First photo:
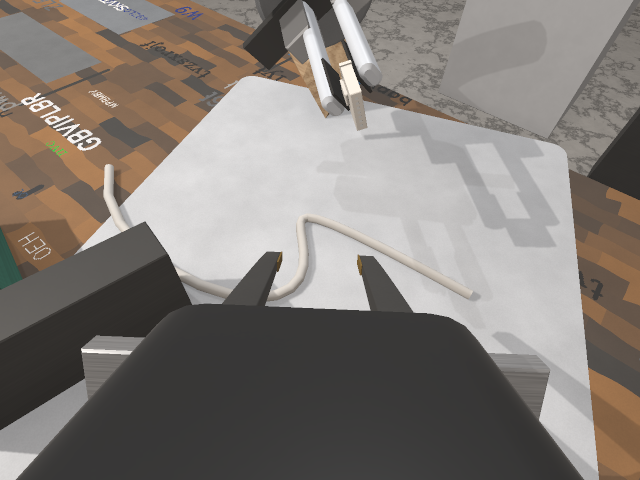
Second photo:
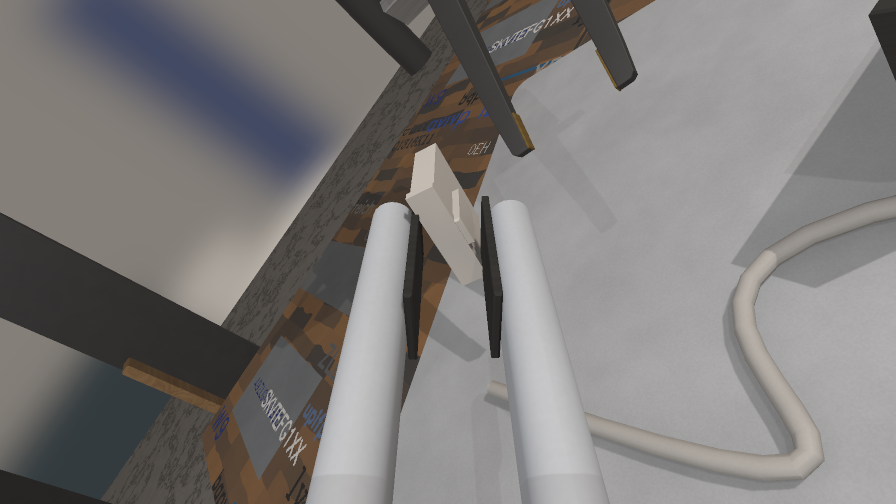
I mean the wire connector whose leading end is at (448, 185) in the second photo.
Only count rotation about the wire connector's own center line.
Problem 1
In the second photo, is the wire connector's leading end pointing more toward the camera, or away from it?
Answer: Away
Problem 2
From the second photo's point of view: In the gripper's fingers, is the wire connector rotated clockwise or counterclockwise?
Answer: Counterclockwise
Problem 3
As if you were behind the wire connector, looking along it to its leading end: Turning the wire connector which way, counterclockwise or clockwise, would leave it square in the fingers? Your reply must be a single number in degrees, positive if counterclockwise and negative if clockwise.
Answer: -27
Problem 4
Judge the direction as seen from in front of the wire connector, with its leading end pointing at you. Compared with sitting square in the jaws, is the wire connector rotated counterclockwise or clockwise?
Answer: Clockwise
